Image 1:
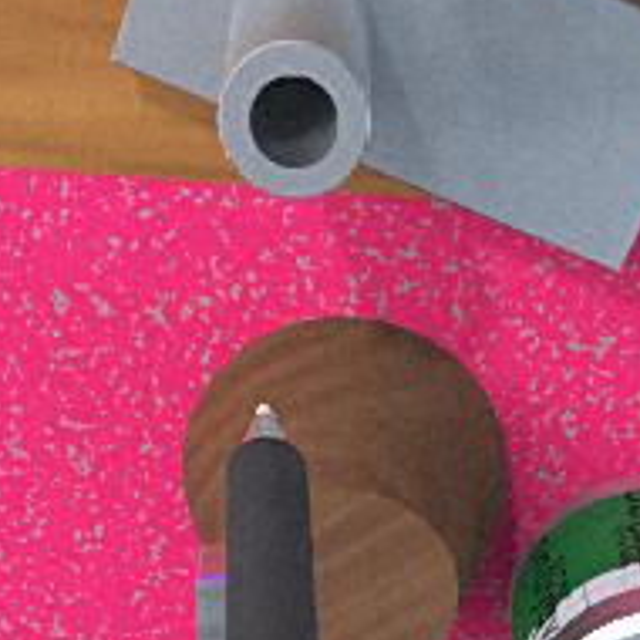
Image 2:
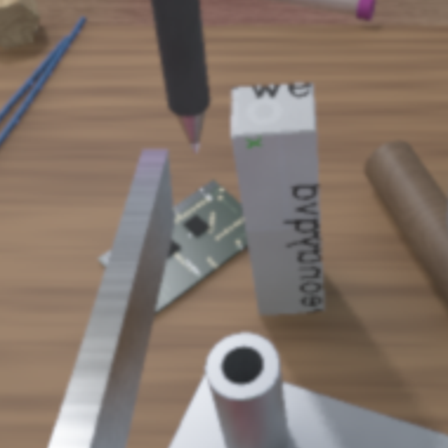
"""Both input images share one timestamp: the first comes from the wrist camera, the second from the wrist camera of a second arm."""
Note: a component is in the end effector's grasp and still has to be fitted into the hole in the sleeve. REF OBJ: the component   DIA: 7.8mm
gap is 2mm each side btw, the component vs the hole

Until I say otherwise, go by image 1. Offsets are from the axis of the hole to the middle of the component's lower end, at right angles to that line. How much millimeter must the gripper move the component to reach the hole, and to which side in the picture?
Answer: 0.9 mm to the right

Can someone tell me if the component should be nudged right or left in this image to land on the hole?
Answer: It should be nudged right.

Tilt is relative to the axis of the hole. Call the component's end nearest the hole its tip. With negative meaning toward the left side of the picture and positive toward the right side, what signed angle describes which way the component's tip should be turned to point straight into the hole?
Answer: +3°

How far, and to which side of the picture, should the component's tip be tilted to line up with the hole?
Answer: 3° to the right
